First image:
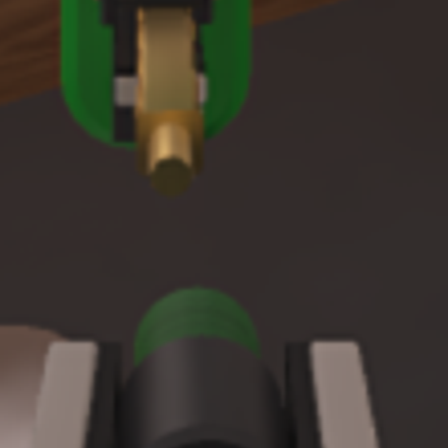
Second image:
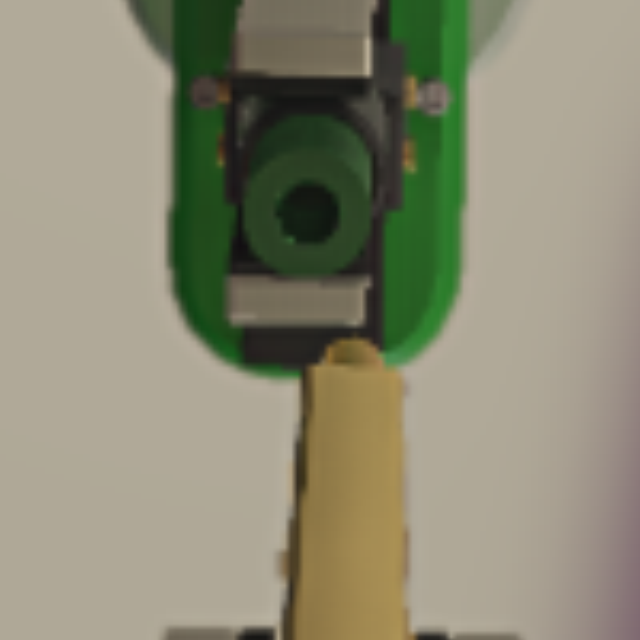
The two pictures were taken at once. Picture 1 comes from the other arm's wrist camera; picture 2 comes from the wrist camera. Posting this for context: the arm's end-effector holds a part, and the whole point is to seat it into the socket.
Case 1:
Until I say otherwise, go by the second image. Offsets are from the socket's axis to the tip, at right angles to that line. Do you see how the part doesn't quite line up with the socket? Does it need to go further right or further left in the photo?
It needs to go further left.

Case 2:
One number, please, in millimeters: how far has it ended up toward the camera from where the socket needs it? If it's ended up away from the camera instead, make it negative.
-1.8 mm
